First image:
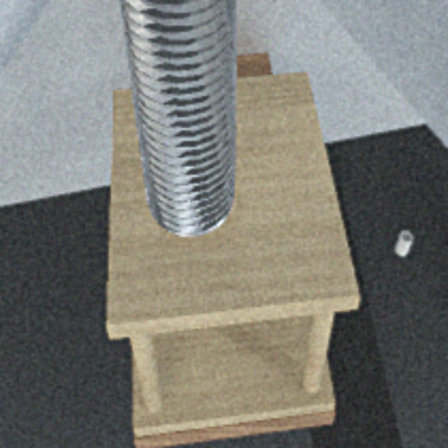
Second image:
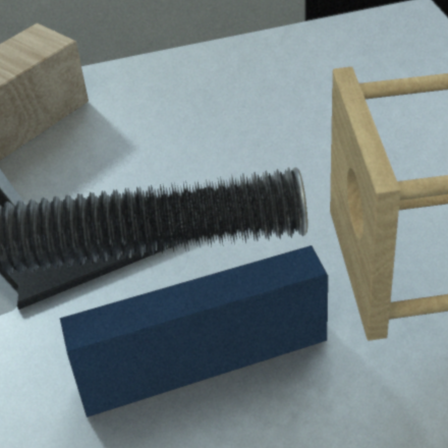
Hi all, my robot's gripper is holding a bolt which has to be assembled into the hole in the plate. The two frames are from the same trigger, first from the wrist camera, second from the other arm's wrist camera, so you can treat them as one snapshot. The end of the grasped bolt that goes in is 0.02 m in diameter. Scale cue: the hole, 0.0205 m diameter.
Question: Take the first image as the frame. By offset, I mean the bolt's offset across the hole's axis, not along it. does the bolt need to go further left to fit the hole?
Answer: no
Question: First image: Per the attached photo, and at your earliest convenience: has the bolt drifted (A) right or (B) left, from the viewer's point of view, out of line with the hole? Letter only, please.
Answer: B
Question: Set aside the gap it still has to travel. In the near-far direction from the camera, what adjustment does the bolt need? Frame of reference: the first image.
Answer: Move it farther from the camera.
